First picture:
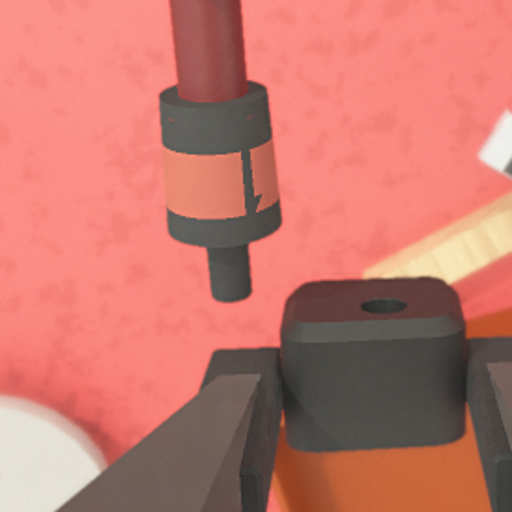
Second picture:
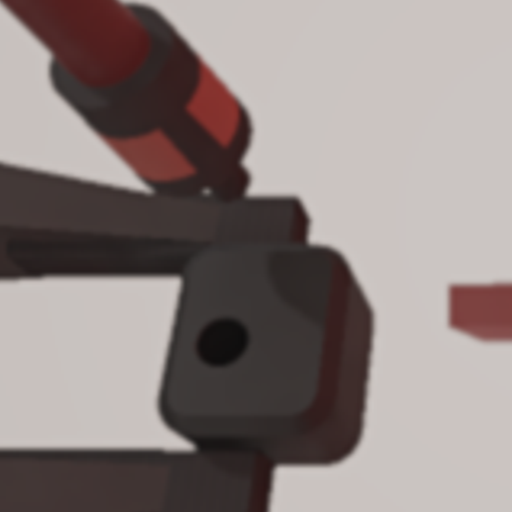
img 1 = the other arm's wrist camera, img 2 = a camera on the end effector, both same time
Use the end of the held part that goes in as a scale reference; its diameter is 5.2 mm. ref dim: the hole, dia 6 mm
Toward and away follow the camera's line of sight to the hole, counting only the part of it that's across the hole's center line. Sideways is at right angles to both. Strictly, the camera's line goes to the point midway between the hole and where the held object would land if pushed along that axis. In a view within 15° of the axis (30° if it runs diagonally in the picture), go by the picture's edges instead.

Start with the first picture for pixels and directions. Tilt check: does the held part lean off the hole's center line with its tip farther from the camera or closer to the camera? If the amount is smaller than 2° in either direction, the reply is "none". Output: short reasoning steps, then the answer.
If it were straight, the held part would be seen about 71° from end-on
It's seen about 64° from end-on
Its rear end leans 71 - 64 = 7° closer to the camera, so its tip points farther from the camera
Answer: farther
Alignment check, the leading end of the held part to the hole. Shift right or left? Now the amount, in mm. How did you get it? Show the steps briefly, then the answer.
Tip at (232, 294), hole at (383, 305)
Gap along the axis ≈ 2.7 mm
Pushed straight in, it lands at (233, 314)
Its miss has a component of 150.7 px left
Scale that way ≈ 7.91 px/mm
Offset = 150.7 / 7.91 = 19.1 mm
Answer: right, 19.1 mm
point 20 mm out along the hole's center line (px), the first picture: (379, 154)
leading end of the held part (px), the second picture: (232, 184)
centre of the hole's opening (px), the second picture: (222, 341)
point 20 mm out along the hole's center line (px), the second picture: (152, 270)
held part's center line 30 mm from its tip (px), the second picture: (88, 29)
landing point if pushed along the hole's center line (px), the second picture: (239, 194)
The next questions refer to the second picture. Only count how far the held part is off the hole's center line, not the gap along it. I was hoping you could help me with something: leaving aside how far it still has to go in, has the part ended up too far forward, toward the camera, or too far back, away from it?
back
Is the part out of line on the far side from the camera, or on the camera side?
On the far side from the camera, 14.9 mm.
